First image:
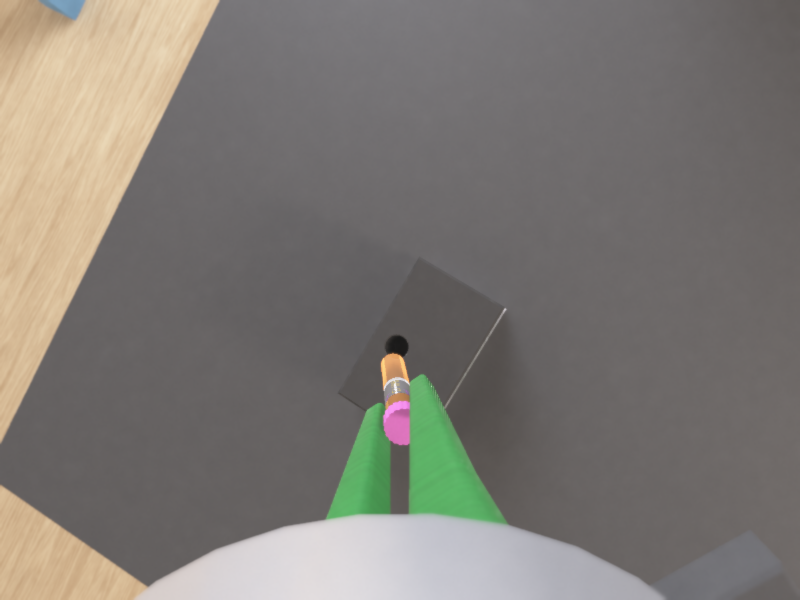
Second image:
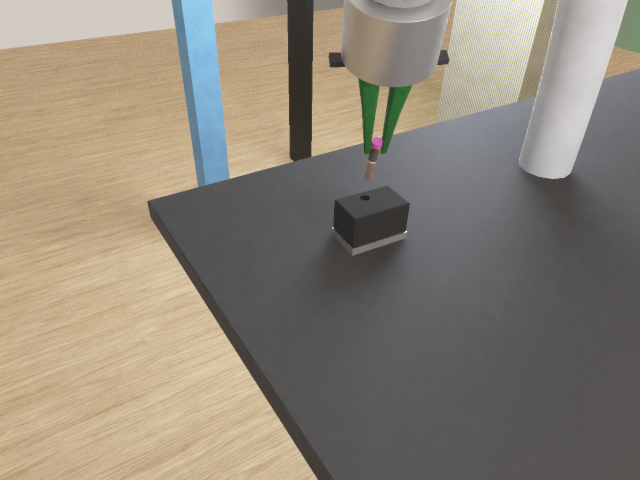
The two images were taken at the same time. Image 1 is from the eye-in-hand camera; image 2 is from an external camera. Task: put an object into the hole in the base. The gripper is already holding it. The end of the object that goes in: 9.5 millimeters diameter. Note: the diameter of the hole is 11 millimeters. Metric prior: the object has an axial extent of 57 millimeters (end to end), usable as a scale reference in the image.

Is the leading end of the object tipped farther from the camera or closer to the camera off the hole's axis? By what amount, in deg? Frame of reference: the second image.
Farther, 19 deg

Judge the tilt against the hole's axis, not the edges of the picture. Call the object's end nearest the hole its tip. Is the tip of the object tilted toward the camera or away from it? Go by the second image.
away

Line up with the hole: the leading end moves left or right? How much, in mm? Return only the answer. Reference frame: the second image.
Left, 1.4 mm

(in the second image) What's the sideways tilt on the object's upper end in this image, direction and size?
Right, 6°

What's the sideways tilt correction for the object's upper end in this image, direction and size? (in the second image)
Left, 6°

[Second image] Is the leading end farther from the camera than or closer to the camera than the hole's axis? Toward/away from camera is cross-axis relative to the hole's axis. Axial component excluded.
Closer
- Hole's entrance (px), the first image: (396, 347)
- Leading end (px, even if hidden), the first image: (392, 364)
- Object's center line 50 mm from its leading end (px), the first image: (402, 416)
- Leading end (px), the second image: (367, 177)
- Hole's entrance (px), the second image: (364, 197)
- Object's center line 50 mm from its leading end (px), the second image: (375, 146)
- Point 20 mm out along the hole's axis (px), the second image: (366, 183)
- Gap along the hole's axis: 31.3 mm
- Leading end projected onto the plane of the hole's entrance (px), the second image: (365, 200)
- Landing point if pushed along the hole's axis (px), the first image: (404, 359)

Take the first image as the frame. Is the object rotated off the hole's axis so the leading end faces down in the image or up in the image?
Up

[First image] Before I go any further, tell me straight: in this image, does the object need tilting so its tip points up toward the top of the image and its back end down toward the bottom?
No
